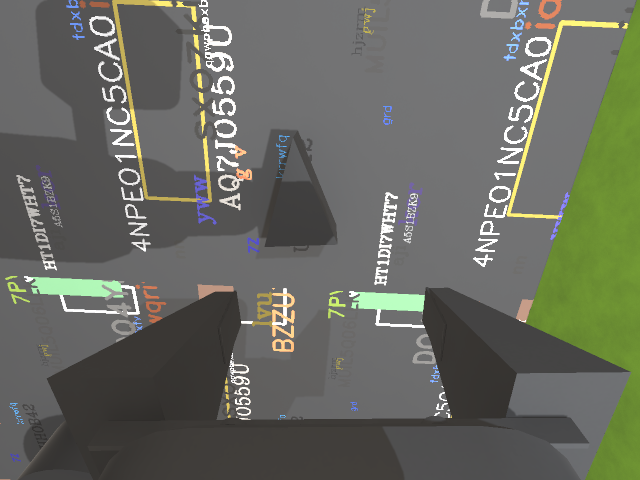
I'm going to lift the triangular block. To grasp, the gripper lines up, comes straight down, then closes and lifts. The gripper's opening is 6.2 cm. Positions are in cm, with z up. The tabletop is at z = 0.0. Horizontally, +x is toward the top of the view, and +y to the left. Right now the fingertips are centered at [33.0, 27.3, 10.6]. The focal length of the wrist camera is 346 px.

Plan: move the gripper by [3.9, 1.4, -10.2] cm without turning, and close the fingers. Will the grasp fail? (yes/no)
no
